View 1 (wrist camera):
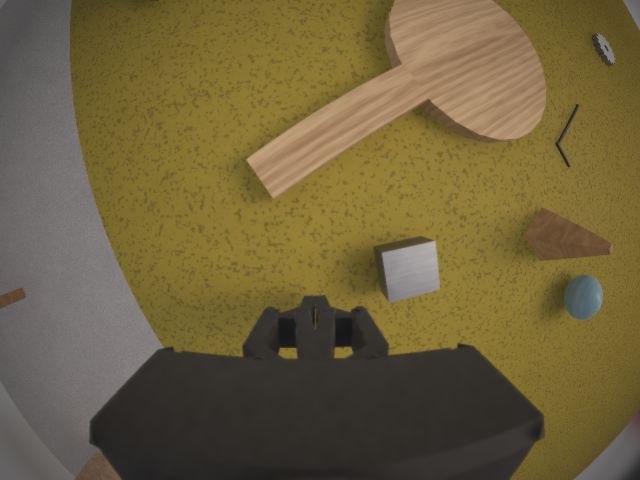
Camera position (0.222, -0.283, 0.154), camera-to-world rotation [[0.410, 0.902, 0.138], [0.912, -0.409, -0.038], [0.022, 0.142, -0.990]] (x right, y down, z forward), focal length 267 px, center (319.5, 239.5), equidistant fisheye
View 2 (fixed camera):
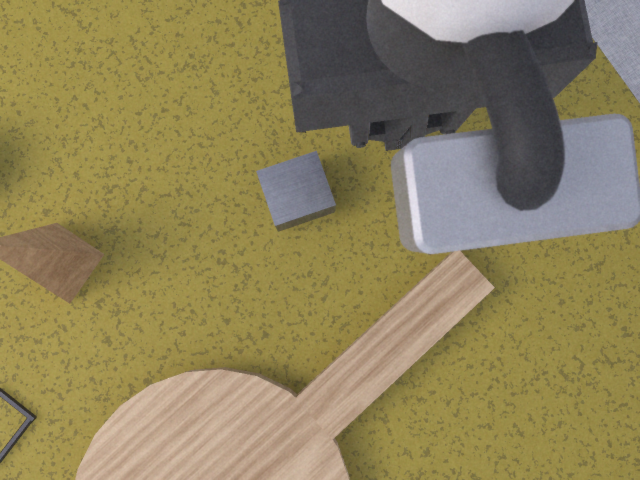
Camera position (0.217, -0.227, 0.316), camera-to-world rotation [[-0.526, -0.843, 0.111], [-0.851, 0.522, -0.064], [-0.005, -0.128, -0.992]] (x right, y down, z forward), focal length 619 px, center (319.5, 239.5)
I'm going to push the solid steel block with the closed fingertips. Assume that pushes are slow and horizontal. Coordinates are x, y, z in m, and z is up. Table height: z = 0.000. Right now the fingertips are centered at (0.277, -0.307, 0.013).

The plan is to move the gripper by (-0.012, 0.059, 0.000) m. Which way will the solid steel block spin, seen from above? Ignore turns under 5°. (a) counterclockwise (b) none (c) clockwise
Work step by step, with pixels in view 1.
The push goes from (315, 308) to (403, 247).
In view 1, it goes mostly right.
The center of mass is at (406, 267).
The push's line passes above the center of mass.
Pushing right, above the center of mass, turns it clockwise.
Answer: c

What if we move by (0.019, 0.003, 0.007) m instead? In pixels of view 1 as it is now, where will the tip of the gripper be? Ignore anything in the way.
(333, 339)

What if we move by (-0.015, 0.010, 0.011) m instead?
(320, 284)
